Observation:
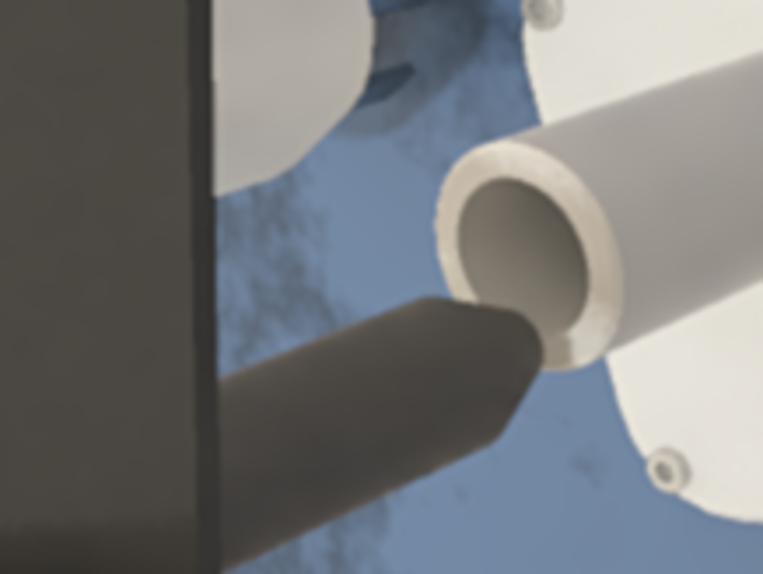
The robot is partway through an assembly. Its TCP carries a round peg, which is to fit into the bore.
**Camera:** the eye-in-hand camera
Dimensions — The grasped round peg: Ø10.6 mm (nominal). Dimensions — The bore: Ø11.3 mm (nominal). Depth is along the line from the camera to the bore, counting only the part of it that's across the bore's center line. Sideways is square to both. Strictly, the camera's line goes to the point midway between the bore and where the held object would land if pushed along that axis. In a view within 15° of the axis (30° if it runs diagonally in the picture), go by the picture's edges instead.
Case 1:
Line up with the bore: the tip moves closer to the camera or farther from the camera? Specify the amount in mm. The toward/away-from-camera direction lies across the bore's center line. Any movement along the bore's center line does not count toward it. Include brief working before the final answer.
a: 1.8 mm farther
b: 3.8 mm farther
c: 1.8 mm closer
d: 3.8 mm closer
Tip at (514, 344), bore at (520, 258)
Gap along the axis ≈ 0.1 mm
Pushed straight in, it lands at (516, 343)
Its miss has a component of 39.9 px farther from the camera
Scale that way ≈ 10.56 px/mm
Offset = 39.9 / 10.56 = 3.8 mm
So: d
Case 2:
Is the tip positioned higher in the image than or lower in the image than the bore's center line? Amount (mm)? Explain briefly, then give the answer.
Tip at (514, 344), bore at (520, 258)
Gap along the axis ≈ 0.1 mm
Pushed straight in, it lands at (516, 343)
Its miss has a component of 76.3 px down in the image
Scale that way ≈ 15.26 px/mm
Offset = 76.3 / 15.26 = 5.0 mm
So: 5.0 mm lower
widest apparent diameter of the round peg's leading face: 77 px
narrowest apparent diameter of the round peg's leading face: 52 px
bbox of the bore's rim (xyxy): [456, 177, 589, 339]
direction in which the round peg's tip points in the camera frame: [0.82, -0.22, 0.53]
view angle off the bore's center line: 45 degrees
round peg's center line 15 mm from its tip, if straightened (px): (353, 414)
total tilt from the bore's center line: 0 degrees
